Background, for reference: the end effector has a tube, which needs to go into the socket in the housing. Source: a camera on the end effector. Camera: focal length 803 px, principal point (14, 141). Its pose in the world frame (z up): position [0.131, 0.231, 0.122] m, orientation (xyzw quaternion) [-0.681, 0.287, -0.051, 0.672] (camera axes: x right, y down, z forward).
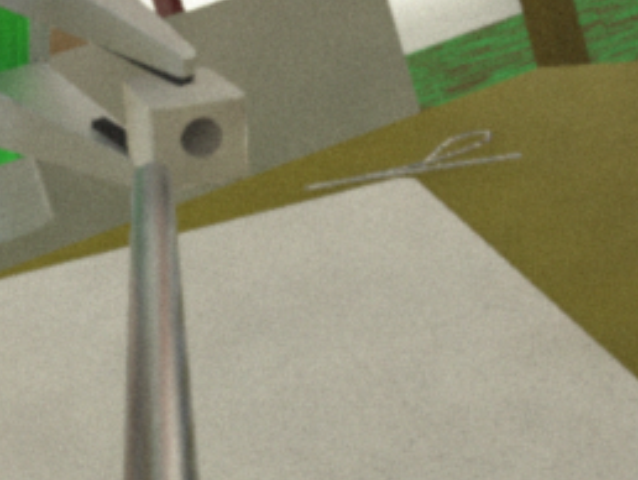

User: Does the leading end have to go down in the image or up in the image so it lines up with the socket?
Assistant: Up
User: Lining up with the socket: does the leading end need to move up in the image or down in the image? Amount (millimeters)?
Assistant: Up, 8.0 mm
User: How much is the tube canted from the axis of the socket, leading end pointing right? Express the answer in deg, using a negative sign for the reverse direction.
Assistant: 13
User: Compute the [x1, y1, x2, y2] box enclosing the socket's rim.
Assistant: [180, 117, 222, 157]
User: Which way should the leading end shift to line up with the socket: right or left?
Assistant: Right
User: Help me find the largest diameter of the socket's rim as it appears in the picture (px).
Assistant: 43 px
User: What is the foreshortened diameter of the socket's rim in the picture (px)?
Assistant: 39 px
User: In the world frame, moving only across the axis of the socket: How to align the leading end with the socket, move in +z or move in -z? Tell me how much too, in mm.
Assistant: +z, 4.1 mm
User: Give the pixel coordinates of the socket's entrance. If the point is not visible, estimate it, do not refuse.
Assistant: (201, 137)
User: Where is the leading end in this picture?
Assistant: (152, 181)
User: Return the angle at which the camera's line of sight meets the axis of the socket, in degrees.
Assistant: 25°
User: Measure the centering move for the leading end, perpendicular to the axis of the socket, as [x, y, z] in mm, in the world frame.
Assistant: [10.8, -7.0, 4.1]
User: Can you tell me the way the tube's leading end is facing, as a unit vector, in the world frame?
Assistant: [0.66, 0.73, 0.19]
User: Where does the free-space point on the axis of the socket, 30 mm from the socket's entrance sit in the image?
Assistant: (253, 190)
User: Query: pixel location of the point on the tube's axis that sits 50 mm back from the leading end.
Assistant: (156, 311)
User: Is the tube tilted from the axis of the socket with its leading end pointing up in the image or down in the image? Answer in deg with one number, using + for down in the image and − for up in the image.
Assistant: -2
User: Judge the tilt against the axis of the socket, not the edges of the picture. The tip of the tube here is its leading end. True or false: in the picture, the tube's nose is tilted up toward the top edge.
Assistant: True
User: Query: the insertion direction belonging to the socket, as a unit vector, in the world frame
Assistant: [0.47, 0.85, 0.23]
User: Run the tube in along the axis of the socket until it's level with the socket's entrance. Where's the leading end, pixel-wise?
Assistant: (148, 175)
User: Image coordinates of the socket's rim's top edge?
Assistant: (203, 117)
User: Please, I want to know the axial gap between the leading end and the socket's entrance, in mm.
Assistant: 3.6 mm
